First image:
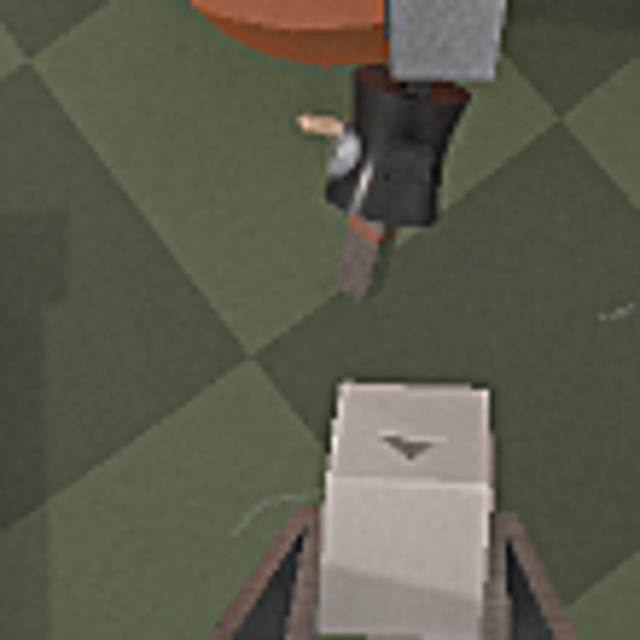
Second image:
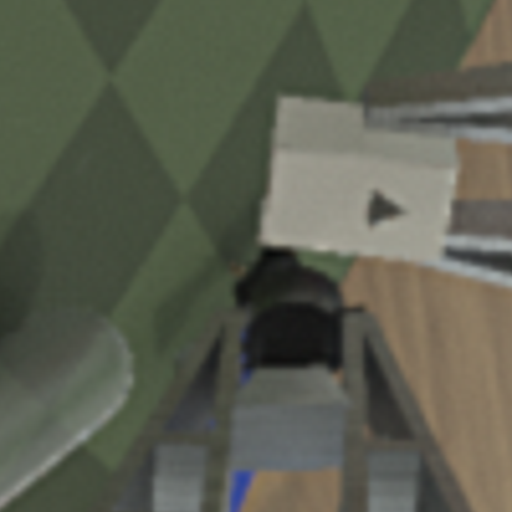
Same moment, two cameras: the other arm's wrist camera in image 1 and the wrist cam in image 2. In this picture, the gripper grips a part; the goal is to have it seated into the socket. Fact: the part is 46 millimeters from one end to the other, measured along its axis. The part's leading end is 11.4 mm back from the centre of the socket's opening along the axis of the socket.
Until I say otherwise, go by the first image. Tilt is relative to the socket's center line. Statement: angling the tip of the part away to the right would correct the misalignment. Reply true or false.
true

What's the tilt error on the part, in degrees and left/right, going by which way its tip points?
10° left

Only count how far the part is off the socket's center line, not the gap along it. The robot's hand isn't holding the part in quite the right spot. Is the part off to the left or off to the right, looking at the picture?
It's off to the left.

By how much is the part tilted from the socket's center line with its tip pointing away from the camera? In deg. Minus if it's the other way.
0

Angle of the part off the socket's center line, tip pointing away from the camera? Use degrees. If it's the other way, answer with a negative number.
0

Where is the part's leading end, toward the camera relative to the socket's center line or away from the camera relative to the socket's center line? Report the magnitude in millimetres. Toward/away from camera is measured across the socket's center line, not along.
Away, 9.2 mm

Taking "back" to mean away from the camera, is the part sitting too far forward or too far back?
too far back

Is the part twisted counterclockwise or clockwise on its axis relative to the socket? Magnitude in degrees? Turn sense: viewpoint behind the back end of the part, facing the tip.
Hard to tell from this view: probably between 3° clockwise and 28° counterclockwise. I'd look again from closer, or from another side.
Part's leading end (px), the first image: (359, 292)
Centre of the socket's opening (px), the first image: (411, 443)
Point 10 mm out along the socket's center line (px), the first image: (417, 344)
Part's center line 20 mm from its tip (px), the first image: (409, 94)
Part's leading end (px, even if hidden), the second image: (299, 284)
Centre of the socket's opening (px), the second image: (381, 209)
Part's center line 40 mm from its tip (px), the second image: (290, 414)
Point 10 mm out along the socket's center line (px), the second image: (381, 247)
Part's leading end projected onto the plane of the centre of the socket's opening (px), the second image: (303, 240)
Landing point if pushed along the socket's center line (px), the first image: (353, 402)
